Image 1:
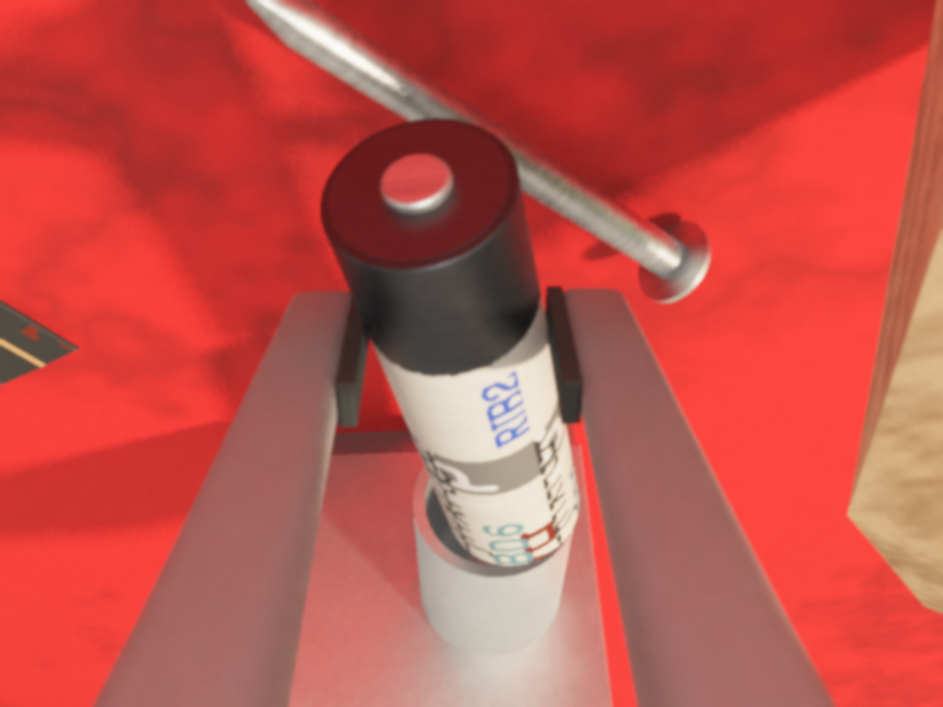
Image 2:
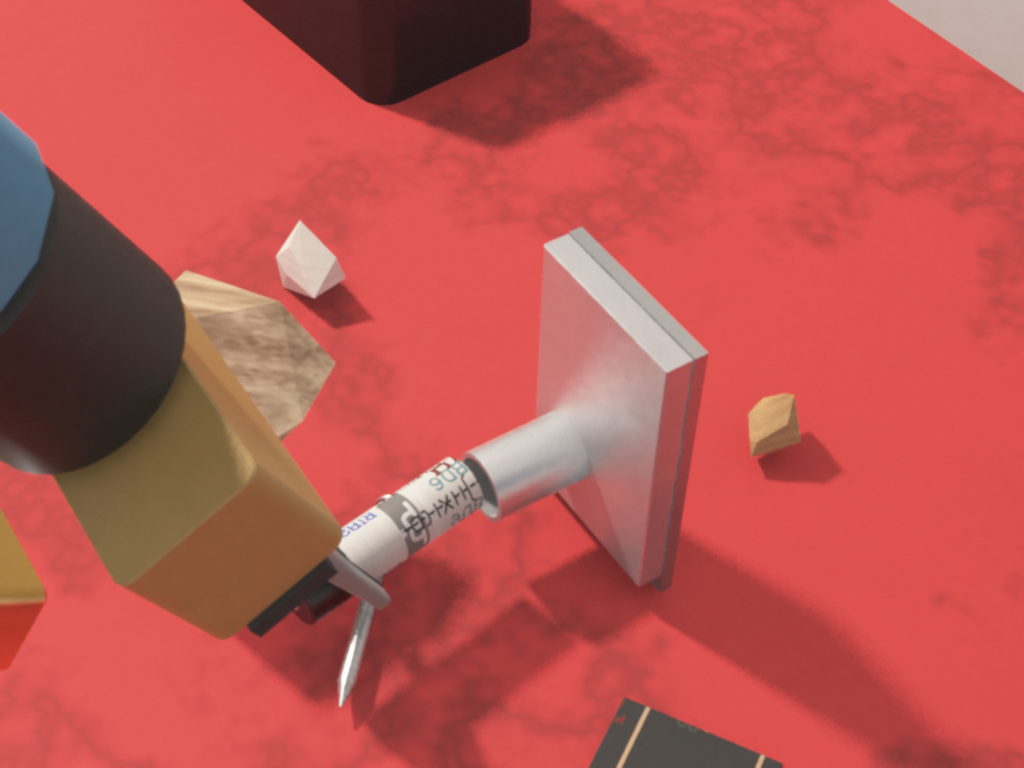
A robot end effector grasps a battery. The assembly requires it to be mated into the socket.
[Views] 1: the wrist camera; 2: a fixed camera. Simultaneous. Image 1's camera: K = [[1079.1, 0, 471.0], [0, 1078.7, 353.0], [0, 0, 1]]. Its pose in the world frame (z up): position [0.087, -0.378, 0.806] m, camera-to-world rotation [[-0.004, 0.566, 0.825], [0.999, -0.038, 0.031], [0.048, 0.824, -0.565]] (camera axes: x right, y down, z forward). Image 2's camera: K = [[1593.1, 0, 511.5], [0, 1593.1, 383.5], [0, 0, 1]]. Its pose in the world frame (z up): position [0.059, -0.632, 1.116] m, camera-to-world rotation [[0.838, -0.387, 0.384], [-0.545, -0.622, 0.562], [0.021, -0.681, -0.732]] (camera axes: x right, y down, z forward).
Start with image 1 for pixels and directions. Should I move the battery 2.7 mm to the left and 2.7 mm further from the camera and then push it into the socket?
No. Swing the battery's rear end 10° to the right, pivoting on its leading end. Then make that move, and guide it straight in.
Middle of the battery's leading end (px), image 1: x=513, y=504
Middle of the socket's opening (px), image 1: x=494, y=500
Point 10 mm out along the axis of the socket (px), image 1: x=496, y=467
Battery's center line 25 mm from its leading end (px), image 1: x=485, y=413
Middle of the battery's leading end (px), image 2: x=464, y=482
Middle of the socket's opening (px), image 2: x=480, y=487
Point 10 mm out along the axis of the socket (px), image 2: x=452, y=501
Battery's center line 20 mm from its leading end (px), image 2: x=414, y=516
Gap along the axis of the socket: 4.4 mm
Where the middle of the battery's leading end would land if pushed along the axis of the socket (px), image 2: x=476, y=476
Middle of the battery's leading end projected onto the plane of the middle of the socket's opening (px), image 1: x=512, y=518
